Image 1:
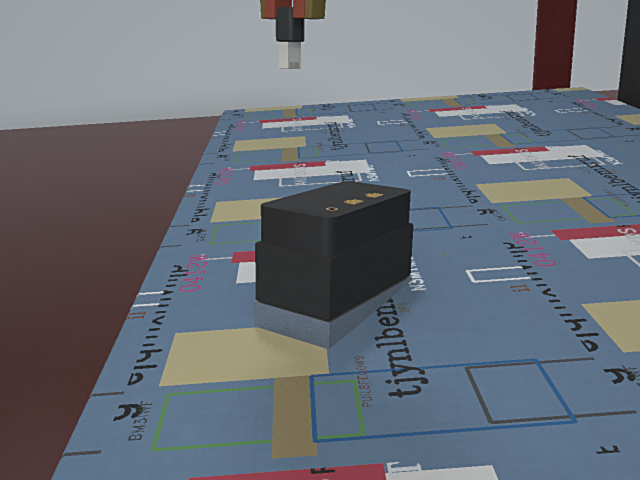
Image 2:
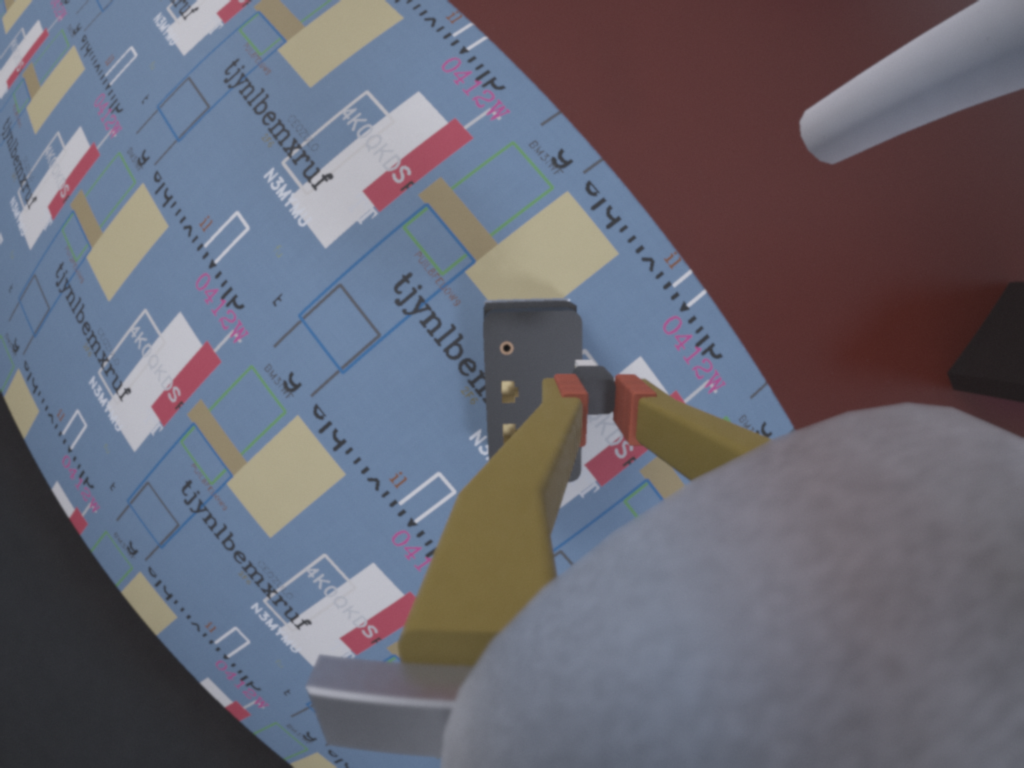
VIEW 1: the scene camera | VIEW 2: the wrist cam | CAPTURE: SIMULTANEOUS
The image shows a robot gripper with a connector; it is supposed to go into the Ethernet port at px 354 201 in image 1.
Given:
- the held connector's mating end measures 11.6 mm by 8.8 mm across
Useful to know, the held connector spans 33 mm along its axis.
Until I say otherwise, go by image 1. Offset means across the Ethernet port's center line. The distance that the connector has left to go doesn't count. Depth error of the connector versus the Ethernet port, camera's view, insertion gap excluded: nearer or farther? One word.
nearer
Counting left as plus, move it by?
-39.6 mm
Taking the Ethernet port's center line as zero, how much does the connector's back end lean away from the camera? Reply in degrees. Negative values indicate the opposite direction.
0
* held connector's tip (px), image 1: (289,68)
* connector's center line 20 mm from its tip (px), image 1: (290,32)
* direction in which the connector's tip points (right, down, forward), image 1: [-0.02, 0.96, 0.27]
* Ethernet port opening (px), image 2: (508,392)
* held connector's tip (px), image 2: (583,374)
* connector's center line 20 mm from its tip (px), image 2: (591,387)
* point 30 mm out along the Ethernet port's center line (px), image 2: (508,407)
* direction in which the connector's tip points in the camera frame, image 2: [0.00, -0.23, 0.97]
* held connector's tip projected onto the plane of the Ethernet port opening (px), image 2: (561,342)
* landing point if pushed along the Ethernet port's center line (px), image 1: (289,202)
